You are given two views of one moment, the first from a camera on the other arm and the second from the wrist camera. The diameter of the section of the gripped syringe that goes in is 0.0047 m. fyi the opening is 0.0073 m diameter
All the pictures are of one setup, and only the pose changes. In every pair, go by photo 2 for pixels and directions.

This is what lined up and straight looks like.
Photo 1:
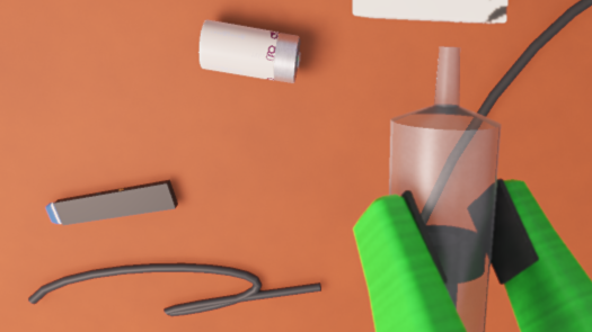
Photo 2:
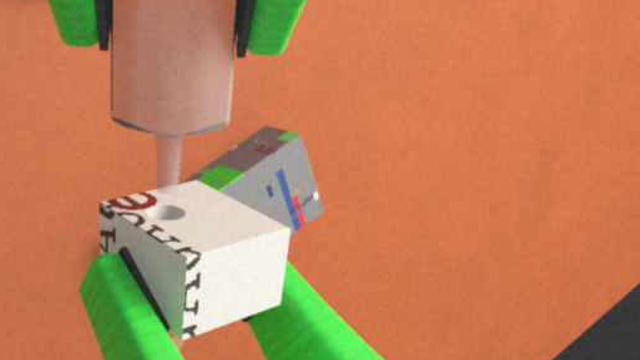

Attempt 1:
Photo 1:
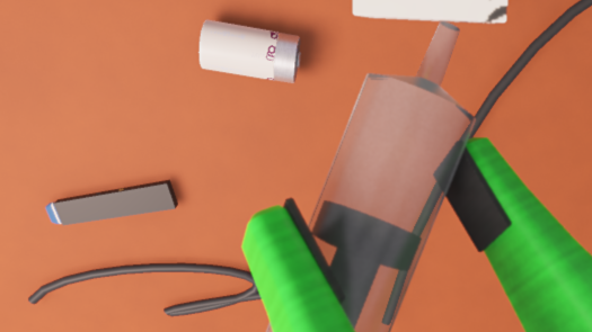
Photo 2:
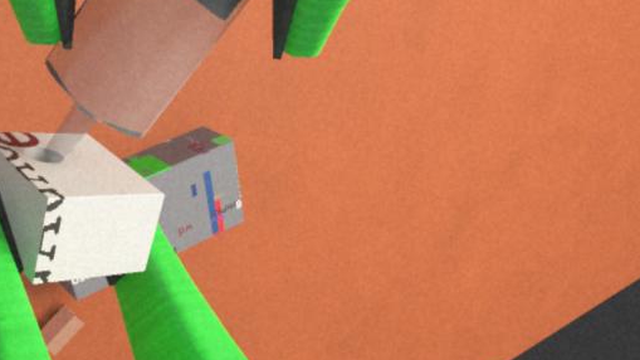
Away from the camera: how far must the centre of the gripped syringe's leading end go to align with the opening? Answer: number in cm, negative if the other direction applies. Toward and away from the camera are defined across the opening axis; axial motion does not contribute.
0.2
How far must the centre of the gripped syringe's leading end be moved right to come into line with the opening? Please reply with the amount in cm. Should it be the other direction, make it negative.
-0.2
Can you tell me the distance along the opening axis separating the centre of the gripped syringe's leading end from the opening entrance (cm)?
0.1 cm

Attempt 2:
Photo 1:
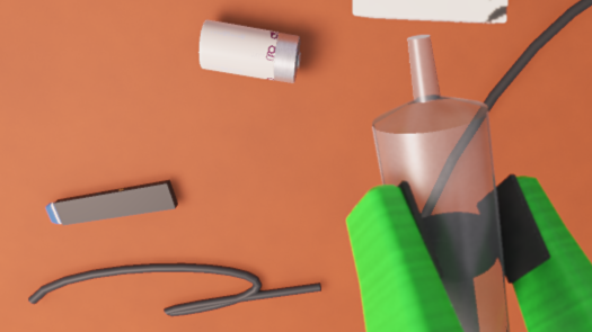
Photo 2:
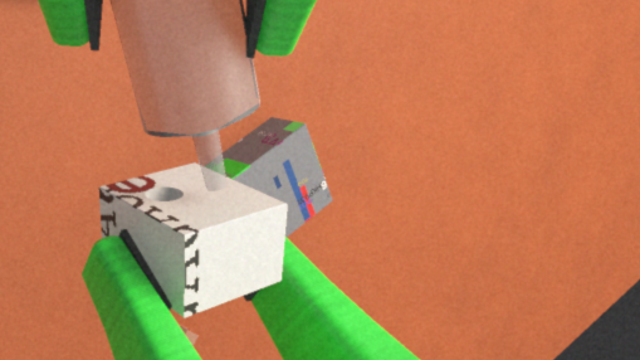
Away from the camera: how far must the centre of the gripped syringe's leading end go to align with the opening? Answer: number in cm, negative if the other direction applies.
0.4
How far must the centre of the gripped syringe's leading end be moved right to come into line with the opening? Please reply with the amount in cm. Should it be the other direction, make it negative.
-1.0
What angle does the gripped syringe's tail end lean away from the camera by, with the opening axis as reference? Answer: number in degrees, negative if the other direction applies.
0
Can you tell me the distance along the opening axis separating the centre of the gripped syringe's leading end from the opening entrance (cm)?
0.3 cm

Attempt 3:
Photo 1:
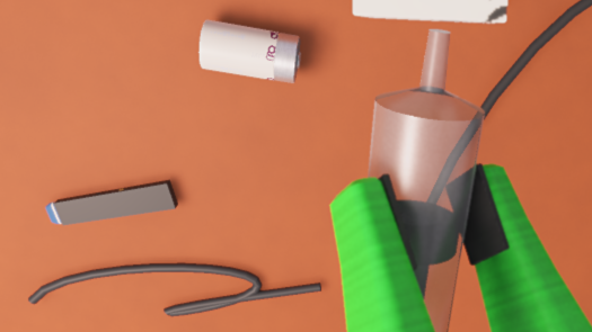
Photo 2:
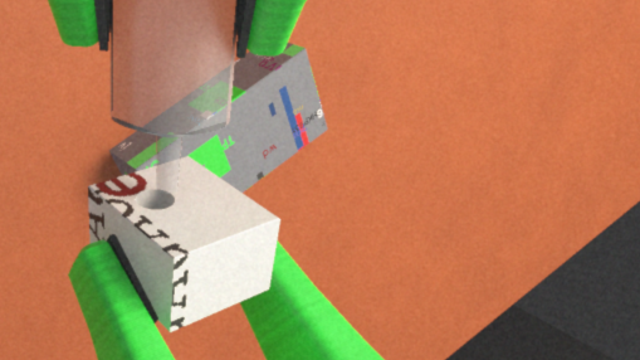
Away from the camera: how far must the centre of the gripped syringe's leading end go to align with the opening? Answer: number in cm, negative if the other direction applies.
0.0
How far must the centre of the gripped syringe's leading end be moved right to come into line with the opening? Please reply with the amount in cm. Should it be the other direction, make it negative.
-0.2
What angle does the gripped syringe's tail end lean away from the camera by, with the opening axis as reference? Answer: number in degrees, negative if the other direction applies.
8
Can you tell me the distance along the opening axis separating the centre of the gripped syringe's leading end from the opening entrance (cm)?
0.2 cm
